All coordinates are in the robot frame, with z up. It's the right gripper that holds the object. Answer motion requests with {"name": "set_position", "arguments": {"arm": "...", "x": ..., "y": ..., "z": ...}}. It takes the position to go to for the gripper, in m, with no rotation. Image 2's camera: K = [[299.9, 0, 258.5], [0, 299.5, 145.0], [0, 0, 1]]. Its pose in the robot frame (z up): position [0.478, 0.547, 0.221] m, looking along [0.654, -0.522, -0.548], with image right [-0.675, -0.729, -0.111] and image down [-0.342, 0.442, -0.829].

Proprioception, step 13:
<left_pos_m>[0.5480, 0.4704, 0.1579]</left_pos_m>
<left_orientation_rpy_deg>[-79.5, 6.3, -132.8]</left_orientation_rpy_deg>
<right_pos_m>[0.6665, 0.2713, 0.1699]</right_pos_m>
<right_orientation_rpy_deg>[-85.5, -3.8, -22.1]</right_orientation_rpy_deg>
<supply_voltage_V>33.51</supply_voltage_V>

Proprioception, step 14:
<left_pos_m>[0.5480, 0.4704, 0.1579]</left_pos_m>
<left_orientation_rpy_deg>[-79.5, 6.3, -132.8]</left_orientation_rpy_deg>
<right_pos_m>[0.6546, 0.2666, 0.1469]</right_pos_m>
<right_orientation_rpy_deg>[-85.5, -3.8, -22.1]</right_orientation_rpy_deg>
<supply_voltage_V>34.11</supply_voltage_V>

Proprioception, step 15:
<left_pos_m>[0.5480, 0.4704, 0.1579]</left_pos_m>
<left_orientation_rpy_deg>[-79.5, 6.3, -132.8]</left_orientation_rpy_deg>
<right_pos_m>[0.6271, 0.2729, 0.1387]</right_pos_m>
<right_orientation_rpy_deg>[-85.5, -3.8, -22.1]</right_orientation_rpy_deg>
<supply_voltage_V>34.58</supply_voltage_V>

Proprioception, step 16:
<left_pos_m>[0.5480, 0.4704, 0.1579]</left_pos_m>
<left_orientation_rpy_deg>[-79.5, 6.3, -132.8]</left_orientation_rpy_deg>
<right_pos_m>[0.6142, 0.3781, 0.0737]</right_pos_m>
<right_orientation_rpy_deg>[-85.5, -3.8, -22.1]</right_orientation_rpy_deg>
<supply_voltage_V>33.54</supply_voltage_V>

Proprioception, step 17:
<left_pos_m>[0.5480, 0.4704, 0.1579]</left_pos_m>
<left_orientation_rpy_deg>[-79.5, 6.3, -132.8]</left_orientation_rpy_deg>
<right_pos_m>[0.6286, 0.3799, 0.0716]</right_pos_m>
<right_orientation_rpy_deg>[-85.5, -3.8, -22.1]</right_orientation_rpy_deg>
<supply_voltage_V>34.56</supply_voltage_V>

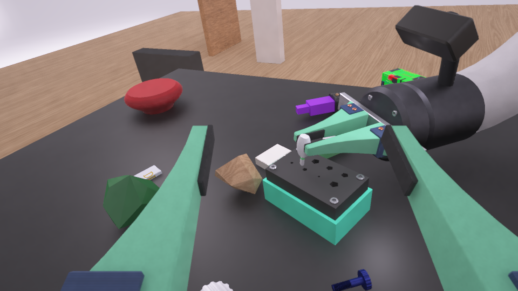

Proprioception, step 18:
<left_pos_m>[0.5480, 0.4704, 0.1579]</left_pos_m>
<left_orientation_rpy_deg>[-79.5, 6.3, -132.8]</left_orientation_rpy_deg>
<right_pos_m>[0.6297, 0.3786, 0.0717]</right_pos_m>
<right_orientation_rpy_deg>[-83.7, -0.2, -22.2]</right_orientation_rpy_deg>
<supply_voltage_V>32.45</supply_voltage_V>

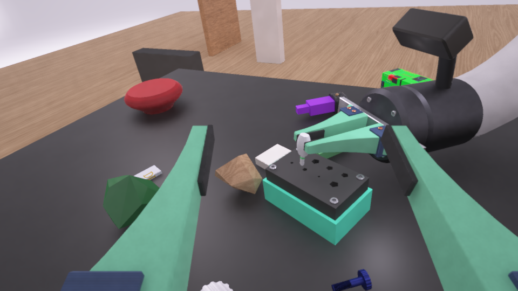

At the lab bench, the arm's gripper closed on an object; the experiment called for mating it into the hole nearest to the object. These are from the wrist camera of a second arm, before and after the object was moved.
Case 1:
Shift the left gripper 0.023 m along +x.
{"name": "set_position", "arguments": {"arm": "left", "x": 0.5710, "y": 0.4704, "z": 0.1579}}
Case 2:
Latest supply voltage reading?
32.45 V
